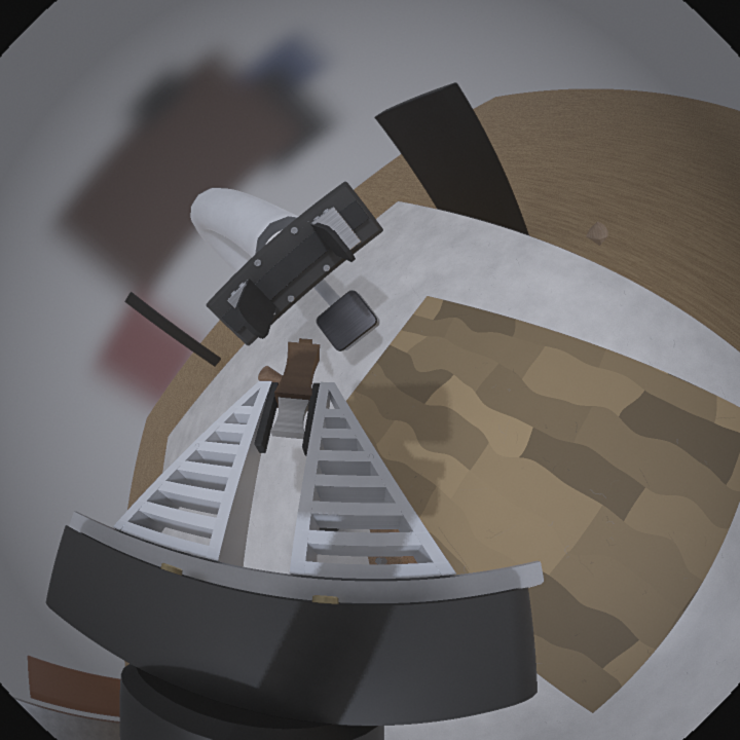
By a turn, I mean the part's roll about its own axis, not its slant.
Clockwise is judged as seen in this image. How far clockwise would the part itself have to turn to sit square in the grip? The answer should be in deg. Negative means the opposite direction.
-7
